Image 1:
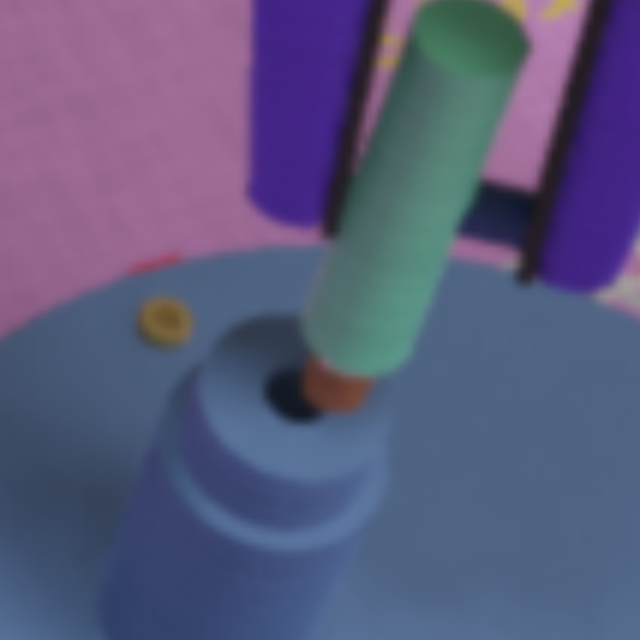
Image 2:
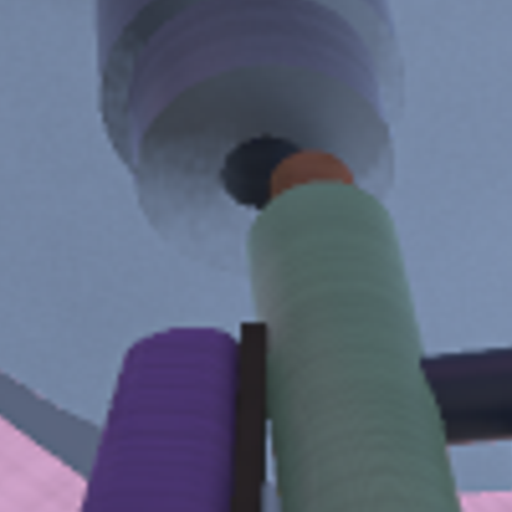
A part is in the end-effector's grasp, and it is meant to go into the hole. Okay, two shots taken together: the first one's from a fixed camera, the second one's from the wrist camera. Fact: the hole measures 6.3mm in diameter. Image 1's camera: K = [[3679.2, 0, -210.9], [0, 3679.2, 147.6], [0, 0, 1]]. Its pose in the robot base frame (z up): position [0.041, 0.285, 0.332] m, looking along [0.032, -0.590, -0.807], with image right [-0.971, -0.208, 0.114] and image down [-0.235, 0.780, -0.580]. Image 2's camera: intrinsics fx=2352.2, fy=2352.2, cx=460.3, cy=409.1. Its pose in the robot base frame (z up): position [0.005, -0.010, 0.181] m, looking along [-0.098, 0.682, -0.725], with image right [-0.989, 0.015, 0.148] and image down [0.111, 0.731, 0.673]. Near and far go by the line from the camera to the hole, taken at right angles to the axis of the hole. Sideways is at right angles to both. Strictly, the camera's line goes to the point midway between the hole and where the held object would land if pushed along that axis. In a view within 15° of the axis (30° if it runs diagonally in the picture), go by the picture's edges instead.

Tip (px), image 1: (333, 389)
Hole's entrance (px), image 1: (296, 395)
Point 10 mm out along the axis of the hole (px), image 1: (321, 338)
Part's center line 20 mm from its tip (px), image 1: (389, 247)
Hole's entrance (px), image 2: (265, 173)
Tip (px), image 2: (311, 186)
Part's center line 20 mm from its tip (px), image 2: (340, 344)
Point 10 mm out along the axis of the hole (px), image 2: (278, 262)
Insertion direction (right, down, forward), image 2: [-0.15, -0.67, 0.72]
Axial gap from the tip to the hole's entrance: 2 mm
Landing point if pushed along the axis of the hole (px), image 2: (308, 167)
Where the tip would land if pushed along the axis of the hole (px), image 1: (328, 402)

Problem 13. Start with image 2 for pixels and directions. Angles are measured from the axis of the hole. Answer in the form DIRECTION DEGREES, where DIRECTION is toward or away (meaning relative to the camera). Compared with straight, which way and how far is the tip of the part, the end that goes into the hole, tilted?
away 7

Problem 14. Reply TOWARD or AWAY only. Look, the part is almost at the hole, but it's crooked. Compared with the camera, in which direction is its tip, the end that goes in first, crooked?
AWAY
